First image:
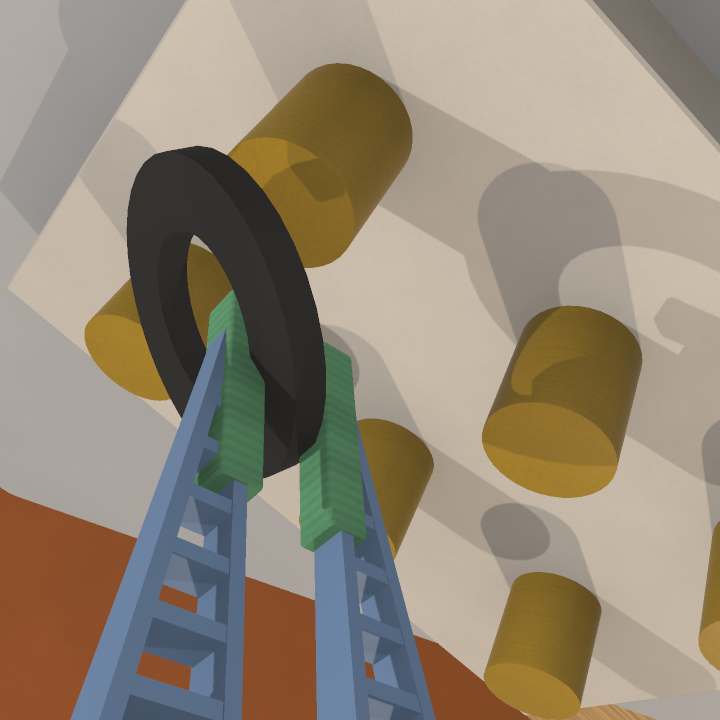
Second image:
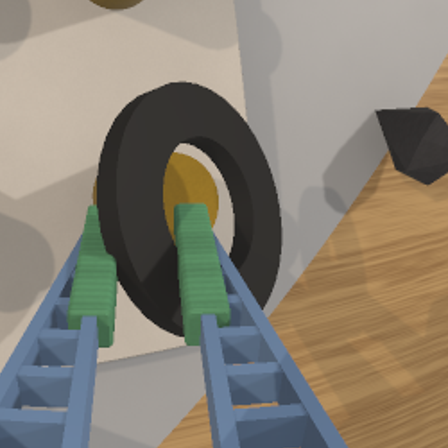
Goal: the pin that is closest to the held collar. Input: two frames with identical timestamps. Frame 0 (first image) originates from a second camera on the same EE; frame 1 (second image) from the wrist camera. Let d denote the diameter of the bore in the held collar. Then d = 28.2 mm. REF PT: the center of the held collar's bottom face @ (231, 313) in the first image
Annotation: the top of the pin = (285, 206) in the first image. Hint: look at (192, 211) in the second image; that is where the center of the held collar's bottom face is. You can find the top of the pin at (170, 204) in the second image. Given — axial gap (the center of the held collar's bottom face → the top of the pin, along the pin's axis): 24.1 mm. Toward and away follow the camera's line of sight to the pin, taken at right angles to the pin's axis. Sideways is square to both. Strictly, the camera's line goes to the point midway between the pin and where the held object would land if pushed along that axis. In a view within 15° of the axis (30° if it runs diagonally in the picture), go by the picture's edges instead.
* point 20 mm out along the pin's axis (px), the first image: (228, 274)
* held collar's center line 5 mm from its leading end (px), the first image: (202, 321)
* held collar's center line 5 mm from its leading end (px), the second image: (211, 206)
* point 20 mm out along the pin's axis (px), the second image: (203, 214)
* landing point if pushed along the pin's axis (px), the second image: (153, 200)
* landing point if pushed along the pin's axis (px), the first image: (297, 227)

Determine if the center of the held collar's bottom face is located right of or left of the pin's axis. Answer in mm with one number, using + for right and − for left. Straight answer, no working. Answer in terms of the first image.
+4

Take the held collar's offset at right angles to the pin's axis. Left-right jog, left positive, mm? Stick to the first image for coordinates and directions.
4 mm

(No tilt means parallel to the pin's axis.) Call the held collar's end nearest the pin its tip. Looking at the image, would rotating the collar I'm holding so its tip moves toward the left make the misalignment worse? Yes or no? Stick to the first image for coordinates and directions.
No

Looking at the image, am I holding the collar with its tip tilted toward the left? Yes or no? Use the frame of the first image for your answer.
No

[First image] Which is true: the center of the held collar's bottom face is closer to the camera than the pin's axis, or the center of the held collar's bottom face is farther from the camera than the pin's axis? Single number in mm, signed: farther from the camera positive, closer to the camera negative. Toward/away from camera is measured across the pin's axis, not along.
+2

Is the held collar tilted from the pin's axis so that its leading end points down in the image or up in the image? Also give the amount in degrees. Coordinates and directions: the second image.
down, 21.5°

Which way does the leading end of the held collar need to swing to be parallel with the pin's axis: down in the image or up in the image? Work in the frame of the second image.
up
